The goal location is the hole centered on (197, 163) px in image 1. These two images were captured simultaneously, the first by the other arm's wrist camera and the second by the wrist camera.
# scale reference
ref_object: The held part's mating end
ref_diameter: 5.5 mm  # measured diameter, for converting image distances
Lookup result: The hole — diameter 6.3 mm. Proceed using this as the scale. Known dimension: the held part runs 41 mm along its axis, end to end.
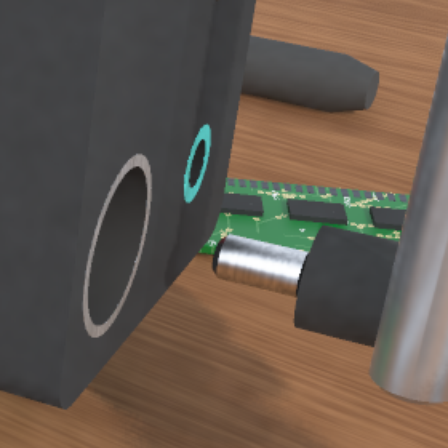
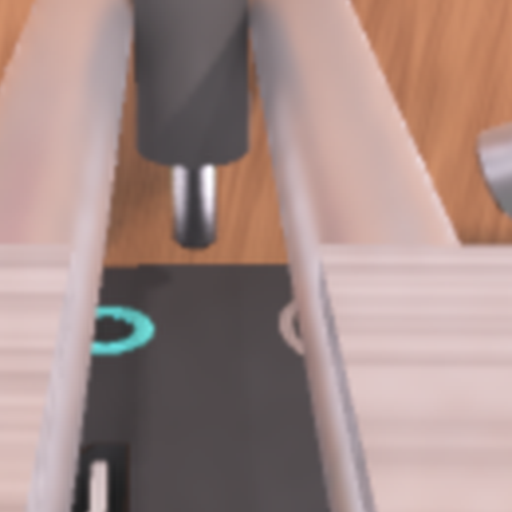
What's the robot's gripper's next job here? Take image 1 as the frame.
Move the held part 10.3 mm up in the image and 6.3 mm away from the camera. Then push it straight in.
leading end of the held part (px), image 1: (217, 254)
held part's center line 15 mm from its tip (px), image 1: (345, 285)
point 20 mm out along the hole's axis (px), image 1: (362, 198)
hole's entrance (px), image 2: (106, 329)
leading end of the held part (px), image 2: (194, 242)
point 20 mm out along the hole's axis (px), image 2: (101, 150)
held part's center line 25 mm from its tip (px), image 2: (190, 23)
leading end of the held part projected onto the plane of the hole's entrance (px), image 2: (195, 298)
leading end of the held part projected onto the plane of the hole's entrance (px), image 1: (164, 242)
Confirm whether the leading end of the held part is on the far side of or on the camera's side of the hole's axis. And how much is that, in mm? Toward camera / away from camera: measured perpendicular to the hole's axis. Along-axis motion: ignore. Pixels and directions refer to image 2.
far side, 7.0 mm
